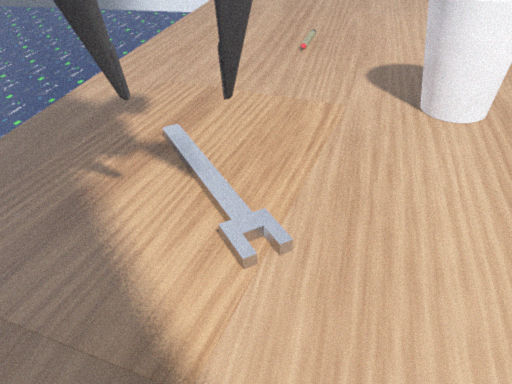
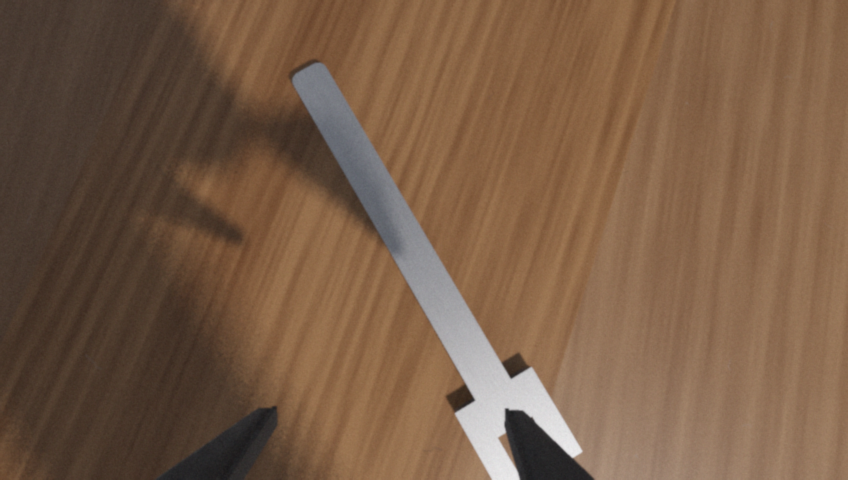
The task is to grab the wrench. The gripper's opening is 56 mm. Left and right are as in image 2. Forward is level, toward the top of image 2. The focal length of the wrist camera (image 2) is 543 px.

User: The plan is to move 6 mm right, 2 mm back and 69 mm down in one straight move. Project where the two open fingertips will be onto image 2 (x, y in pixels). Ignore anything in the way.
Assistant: (345, 388) and (496, 389)

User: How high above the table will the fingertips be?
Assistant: 26 mm

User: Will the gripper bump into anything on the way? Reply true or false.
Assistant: false
